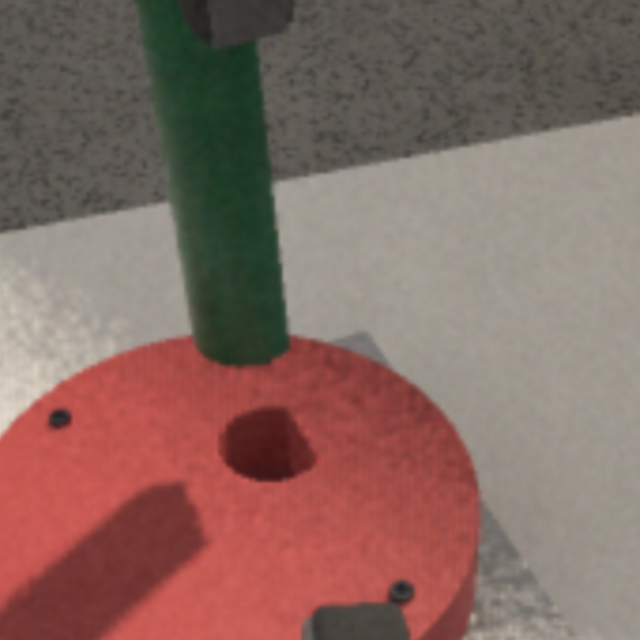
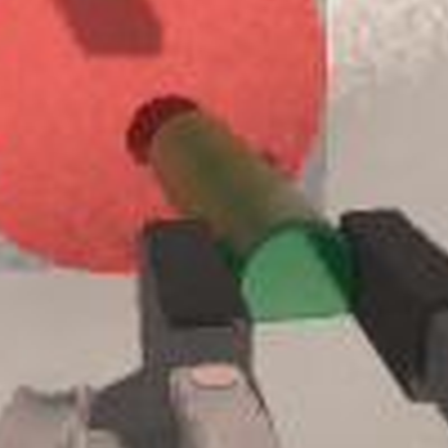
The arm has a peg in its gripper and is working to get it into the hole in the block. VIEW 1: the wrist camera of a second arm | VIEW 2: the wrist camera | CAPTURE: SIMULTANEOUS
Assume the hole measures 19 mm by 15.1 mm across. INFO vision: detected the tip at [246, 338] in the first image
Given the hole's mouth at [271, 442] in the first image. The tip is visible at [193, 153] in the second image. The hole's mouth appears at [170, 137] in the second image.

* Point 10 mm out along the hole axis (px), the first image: [268, 402]
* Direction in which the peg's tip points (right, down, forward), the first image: [0.08, 0.71, 0.70]
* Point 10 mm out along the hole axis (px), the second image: [175, 148]
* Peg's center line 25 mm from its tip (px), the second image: [218, 185]
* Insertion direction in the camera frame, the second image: [-0.03, -0.22, 0.97]
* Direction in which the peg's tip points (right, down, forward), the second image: [-0.08, -0.21, 0.97]
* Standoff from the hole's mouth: 0.0237 m
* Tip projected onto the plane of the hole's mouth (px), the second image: [180, 128]
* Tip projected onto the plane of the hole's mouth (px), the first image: [256, 437]

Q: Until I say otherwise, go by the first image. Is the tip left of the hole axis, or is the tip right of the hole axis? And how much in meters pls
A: 0.0027 m left

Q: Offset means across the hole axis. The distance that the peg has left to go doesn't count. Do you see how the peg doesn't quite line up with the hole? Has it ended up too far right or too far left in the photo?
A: It's ended up too far left.

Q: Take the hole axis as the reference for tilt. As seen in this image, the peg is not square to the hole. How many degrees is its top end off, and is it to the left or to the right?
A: 2 degrees, to the left

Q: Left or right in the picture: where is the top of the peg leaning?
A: Left

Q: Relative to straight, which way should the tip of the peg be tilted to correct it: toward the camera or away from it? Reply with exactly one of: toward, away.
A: away

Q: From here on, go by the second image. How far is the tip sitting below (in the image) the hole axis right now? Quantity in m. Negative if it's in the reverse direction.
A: -0.0021

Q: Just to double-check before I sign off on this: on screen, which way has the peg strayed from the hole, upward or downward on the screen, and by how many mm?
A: Upward, 2.1 mm
